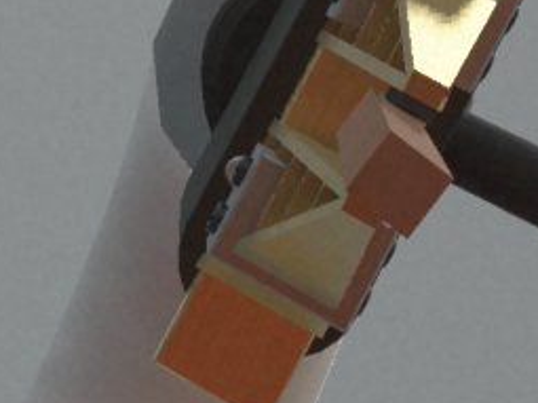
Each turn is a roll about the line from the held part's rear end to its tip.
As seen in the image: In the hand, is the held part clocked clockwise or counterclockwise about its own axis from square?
Clockwise
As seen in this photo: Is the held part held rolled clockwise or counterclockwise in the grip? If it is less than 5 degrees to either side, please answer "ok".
Clockwise
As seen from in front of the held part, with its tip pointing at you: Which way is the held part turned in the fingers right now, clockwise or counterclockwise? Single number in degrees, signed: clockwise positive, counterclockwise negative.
9
